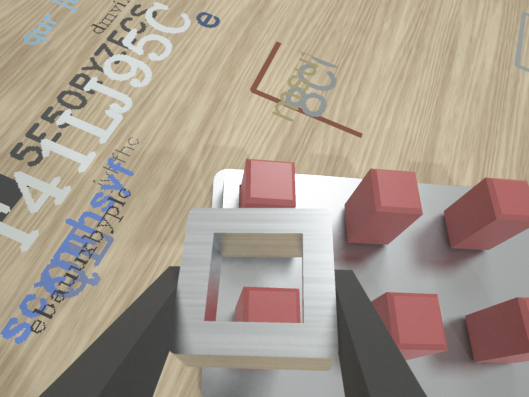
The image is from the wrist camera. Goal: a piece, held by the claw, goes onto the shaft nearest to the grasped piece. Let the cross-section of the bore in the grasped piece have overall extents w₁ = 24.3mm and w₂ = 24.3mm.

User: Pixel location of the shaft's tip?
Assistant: (272,315)

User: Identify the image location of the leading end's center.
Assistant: (259,295)

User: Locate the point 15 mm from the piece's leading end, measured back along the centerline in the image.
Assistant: (256,276)

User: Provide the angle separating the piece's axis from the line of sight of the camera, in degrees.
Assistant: 20 degrees

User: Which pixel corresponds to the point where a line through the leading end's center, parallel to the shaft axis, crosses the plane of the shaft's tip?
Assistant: (244,323)

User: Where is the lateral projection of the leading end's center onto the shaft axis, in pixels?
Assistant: (296,285)

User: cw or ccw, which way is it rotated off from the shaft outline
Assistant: cw

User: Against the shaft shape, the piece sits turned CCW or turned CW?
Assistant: CW

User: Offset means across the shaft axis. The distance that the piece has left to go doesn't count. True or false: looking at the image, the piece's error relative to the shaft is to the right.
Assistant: False

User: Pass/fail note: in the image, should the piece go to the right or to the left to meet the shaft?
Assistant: To the right

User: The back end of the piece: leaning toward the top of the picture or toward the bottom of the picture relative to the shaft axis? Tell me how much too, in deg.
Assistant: Up, 6 degrees

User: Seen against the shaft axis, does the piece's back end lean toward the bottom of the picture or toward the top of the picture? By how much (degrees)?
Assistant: Up, 6 degrees

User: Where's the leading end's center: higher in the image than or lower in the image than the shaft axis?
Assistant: Lower

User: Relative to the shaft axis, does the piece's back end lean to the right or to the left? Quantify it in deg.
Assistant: Left, 12 degrees
